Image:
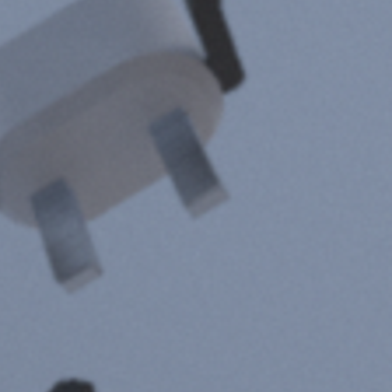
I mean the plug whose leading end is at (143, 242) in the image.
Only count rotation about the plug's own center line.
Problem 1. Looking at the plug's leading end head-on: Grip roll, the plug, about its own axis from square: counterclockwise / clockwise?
Counterclockwise
